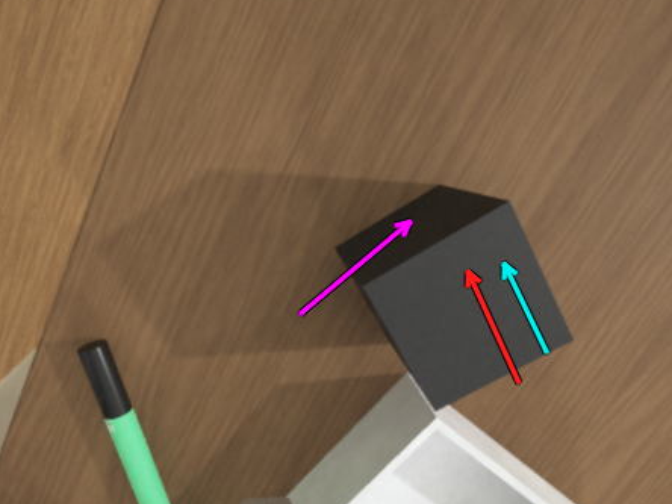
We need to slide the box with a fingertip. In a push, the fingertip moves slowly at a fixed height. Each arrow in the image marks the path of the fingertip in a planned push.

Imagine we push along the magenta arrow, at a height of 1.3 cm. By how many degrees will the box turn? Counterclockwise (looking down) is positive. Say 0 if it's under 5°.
-54
